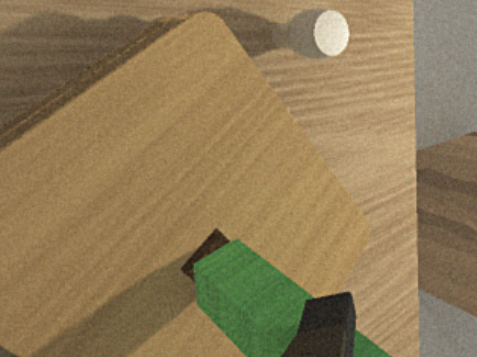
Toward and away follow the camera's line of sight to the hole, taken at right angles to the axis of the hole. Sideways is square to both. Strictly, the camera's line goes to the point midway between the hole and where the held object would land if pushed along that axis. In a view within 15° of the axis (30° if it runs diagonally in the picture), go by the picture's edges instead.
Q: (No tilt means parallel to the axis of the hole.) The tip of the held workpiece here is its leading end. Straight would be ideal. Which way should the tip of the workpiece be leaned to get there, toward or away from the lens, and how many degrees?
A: Away from the lens, 11°
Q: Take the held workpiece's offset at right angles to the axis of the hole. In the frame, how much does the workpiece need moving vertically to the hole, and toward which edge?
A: 1.3 mm, toward the top edge
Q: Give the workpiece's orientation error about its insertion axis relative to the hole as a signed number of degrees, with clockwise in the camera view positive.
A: 28°
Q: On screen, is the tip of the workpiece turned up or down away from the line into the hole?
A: up
